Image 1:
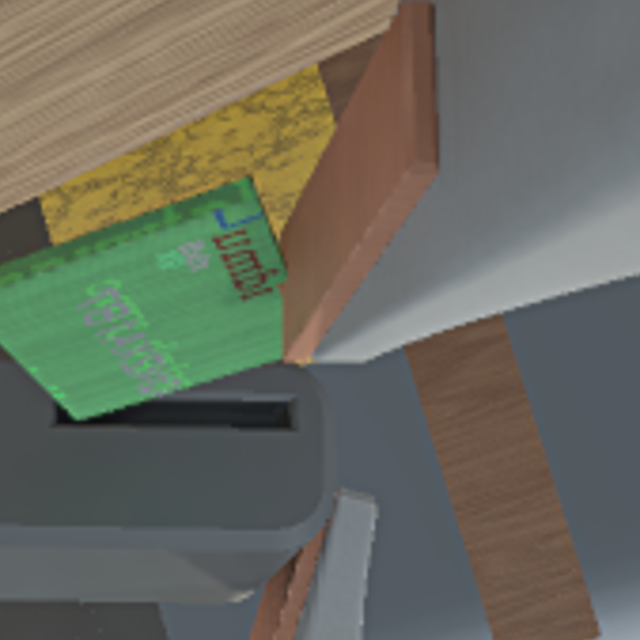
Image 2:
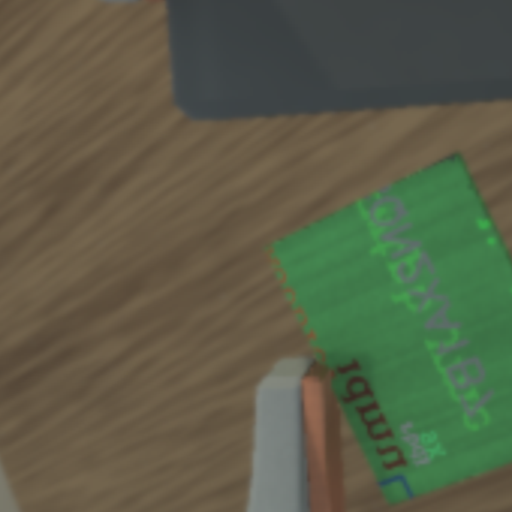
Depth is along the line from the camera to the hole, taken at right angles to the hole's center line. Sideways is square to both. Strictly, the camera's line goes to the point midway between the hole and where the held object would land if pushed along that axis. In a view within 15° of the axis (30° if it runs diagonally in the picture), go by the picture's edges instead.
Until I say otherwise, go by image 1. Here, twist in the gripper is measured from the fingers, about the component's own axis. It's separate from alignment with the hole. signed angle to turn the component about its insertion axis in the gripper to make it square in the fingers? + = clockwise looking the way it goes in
+11°

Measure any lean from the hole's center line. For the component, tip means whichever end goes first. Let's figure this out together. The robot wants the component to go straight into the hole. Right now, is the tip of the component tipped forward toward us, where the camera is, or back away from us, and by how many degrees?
Back away from us, 12 degrees.

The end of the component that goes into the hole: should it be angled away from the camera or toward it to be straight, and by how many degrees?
Toward the camera, 12°

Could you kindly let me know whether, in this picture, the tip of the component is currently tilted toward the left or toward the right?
The tip is tilted toward the right.

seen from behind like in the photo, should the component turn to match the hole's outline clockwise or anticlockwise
clockwise

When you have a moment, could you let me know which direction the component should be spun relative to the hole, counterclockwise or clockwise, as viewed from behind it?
Clockwise
